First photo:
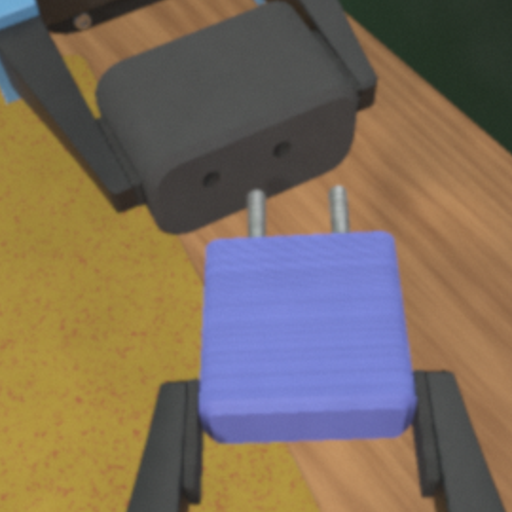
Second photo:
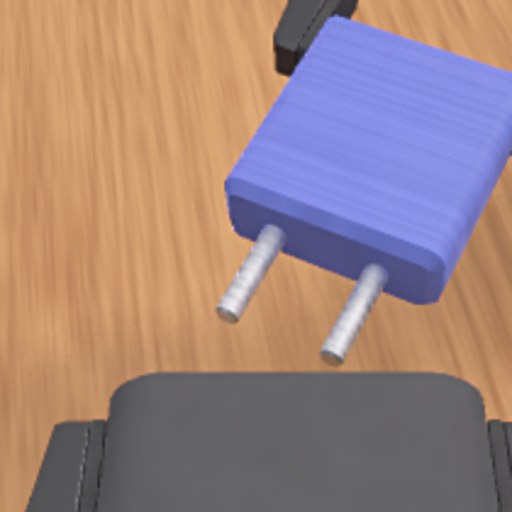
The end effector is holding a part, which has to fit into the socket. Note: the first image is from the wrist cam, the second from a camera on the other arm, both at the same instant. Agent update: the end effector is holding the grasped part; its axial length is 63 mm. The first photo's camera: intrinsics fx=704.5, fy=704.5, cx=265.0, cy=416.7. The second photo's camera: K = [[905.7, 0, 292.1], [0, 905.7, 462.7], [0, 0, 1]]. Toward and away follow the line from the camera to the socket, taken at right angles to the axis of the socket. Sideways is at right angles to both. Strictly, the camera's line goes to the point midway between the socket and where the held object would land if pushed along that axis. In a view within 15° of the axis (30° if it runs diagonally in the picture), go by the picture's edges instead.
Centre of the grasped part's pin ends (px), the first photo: (296, 193)
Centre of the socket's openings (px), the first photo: (247, 164)
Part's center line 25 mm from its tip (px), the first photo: (300, 274)
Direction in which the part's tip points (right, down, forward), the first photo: [-0.01, -0.86, 0.50]
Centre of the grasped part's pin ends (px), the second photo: (277, 338)
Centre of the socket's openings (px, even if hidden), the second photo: (318, 406)
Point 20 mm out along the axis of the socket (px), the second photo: (315, 306)
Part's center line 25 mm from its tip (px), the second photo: (341, 224)
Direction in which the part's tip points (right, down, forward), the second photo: [-0.44, 0.83, -0.33]
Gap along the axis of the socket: 13.3 mm
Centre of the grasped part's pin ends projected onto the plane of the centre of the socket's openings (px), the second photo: (276, 406)
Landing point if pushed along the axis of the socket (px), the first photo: (270, 154)
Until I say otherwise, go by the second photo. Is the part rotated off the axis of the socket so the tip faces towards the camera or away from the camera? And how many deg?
9° away
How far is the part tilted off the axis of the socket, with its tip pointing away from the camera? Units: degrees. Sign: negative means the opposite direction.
9
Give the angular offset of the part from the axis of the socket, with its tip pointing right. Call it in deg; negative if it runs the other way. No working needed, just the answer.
-26
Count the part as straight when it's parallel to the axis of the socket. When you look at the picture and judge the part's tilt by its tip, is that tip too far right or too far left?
The tip is too far left.
